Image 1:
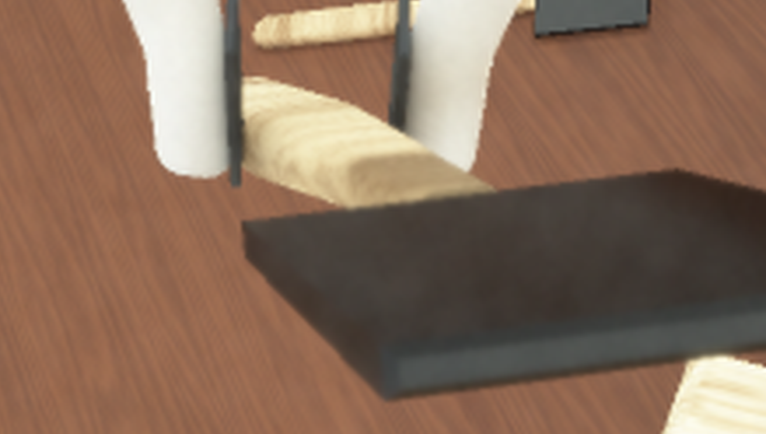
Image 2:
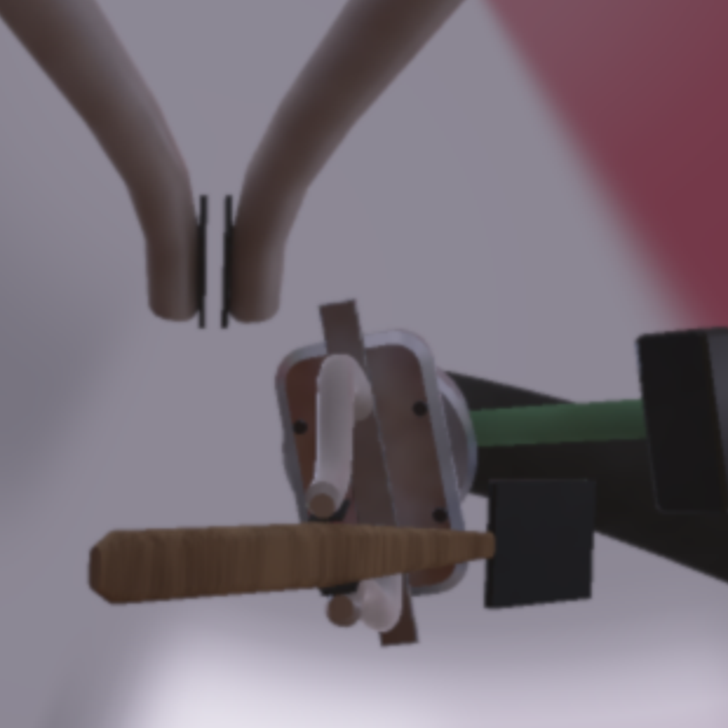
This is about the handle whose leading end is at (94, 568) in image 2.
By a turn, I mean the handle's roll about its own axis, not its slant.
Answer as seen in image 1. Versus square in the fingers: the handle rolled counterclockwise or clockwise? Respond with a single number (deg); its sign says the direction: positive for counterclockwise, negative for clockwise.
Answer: 7
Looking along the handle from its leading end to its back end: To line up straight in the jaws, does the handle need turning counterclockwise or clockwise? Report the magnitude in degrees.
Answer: Counterclockwise, 7°
